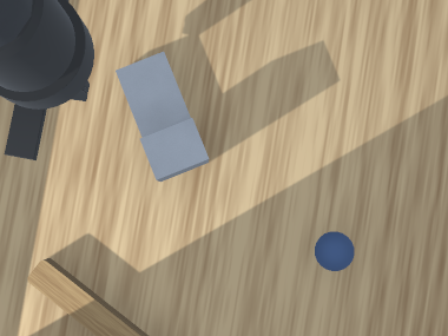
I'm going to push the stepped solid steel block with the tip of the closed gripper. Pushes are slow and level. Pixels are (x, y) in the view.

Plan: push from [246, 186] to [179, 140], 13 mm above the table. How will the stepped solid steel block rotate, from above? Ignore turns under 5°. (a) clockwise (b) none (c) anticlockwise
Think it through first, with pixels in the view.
In the view, it goes mostly left.
The center of mass is at [168, 132].
The push's line passes through the center of mass.
Pushing left, through the center of mass, slides it with almost no turn.
Answer: b
